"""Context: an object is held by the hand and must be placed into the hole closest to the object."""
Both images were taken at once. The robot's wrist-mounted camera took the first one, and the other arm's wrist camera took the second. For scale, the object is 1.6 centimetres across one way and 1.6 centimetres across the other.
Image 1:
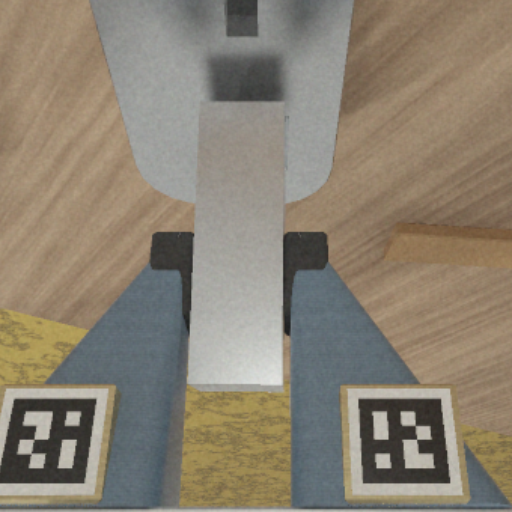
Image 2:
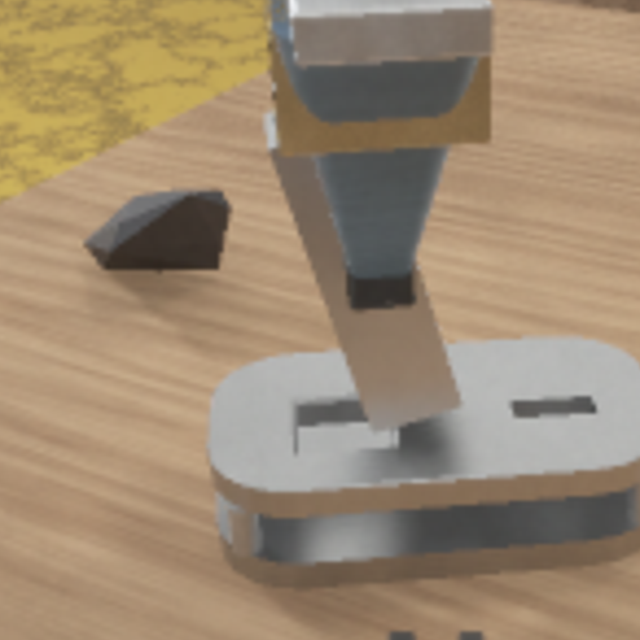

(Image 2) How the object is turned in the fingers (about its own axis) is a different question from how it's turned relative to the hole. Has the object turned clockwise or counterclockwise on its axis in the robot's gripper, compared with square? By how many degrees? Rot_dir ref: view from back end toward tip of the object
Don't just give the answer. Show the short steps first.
Across its tip, its midline runs from [368, 410] to [456, 382]
Square in the fingers, that would run from [368, 409] to [456, 383]
So it's rolled about 1° counterclockwise
Final answer: 1 degree counterclockwise

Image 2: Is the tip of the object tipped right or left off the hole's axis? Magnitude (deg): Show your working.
Tip at [412, 396]
10 mm back along its center line: [395, 348]
If it were straight, that would be at [410, 346]
The difference has a component of 14.7 px left
At about 5.93 px/mm, that's 14.7 / 5.93 = 2.5 mm
Its back end leans asin(2.5 / 10) = 14° that way, so its tip points right
Final answer: 14 degrees right

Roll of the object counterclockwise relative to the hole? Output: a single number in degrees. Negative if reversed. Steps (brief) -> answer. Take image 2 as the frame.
Across its tip, its midline runs from [368, 410] to [456, 382]
Matched to the hole, that would run from [368, 409] to [456, 383]
So it's rolled about 2° counterclockwise
Final answer: 2

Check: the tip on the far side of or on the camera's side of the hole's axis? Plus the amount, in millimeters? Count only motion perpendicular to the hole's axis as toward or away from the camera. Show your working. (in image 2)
Image 2: tip at [412, 396], hole at [344, 421]
Image 1: tip at [245, 121], hole at [247, 144]
Let g be the gap along the axis, d the offset away from image 2's camera, and s the offset to the right in image 2
s ≈ 12.0 mm
In image 2 it looks 3.7 mm out along the axis: 0.85 g + 0.53 d - 0.02 s = 3.7
In image 1 it looks -0.6 mm across the axis (right is positive): -1.0 d - 0.01 s = -0.6
Solving: g = 4.3 mm, d = 0.5 mm
Final answer: 0.5 mm to the far side

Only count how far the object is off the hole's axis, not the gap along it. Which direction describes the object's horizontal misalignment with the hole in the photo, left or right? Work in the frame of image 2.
Right

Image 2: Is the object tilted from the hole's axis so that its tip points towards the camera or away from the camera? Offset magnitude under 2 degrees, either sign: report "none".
none

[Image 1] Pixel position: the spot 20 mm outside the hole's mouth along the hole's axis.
[244, 220]

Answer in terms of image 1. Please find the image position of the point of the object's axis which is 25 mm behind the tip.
[242, 240]

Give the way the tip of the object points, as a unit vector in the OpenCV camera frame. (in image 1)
[0.01, -0.97, 0.25]

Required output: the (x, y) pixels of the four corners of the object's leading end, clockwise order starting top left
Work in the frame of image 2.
[363, 387], [449, 360], [463, 406], [372, 434]

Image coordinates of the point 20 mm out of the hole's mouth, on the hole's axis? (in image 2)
[337, 320]

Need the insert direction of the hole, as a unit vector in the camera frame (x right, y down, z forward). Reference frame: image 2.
[0.02, 0.83, 0.56]

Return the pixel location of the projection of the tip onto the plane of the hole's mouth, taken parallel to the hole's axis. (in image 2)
[412, 417]

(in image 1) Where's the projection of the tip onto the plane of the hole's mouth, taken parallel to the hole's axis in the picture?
[245, 105]
